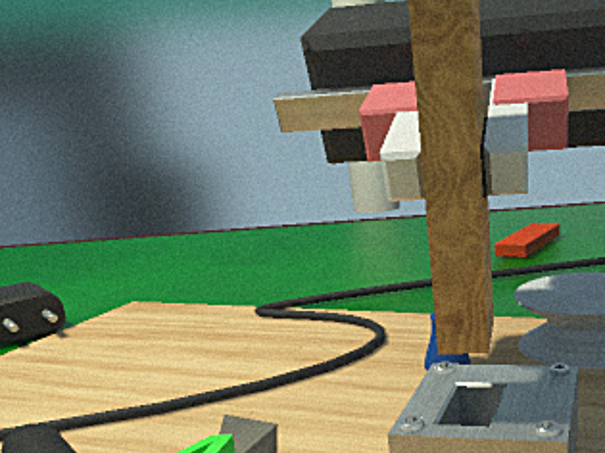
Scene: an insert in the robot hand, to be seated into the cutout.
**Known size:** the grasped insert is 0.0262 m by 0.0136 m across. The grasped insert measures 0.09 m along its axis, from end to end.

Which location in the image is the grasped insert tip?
[467, 336]
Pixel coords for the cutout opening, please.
[471, 402]
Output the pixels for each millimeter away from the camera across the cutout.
1.5
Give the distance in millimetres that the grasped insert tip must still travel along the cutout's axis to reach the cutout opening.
20.3 mm
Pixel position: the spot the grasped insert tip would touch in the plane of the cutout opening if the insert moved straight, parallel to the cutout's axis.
[471, 401]
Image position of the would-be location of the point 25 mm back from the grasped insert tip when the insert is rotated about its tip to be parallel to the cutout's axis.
[461, 248]
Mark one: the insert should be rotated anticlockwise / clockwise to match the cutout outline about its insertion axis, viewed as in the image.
clockwise
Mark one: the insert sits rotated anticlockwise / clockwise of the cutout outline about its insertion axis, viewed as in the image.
anticlockwise
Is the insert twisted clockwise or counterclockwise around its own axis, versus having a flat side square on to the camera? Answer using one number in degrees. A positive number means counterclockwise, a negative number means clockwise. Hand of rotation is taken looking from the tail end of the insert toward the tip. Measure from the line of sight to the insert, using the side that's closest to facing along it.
-6
